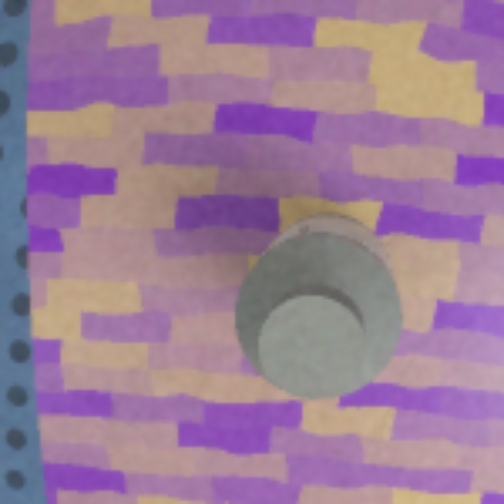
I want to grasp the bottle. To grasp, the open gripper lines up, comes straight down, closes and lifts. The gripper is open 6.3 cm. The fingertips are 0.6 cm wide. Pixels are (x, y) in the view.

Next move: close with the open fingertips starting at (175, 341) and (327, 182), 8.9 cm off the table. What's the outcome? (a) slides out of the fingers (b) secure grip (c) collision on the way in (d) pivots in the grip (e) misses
e
